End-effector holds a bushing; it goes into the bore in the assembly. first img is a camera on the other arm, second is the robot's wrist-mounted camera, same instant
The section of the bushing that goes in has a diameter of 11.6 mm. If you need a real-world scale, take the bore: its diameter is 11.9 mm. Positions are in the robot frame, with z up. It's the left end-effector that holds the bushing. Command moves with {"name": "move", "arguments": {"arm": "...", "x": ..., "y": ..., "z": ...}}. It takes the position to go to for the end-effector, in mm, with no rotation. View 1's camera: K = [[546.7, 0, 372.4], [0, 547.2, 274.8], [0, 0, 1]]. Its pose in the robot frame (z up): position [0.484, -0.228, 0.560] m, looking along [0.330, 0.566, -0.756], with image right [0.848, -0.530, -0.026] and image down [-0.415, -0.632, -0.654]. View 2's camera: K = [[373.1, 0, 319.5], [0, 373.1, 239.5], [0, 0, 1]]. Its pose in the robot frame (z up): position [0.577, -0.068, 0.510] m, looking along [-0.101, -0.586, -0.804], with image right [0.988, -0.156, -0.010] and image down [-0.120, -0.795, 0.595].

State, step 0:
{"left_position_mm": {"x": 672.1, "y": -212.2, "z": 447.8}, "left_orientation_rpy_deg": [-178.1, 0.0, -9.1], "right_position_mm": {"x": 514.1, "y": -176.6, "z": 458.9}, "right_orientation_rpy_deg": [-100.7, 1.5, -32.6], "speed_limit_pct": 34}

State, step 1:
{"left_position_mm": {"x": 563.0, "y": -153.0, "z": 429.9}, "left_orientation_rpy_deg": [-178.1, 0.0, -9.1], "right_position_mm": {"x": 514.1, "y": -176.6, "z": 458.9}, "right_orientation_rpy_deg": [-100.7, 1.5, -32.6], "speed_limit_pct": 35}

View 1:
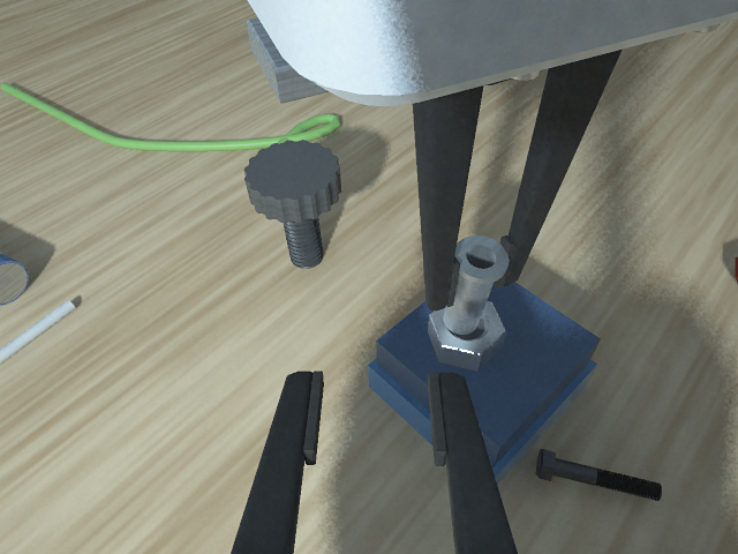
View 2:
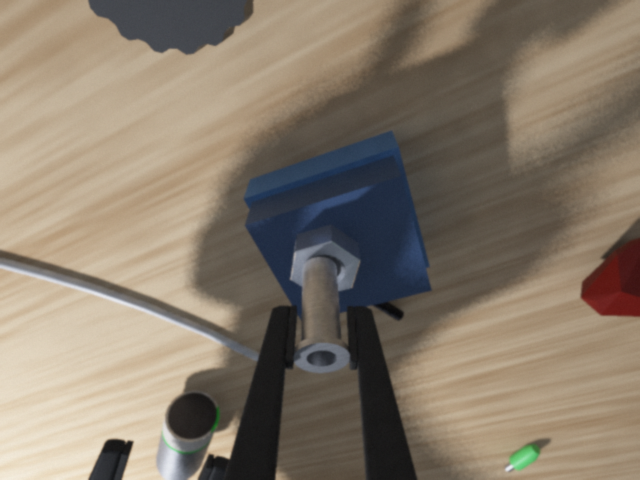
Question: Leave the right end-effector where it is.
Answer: {"name": "move", "arguments": {"arm": "right", "x": 514.1, "y": -176.6, "z": 458.9}}
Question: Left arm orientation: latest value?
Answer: [-178.1, 0.0, -9.1]
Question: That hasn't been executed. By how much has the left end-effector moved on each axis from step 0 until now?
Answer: {"x": -109.1, "y": 59.2, "z": -17.9}
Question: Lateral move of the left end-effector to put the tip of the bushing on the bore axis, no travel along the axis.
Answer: {"name": "move", "arguments": {"arm": "left", "x": 564.4, "y": -154.8, "z": 429.9}}
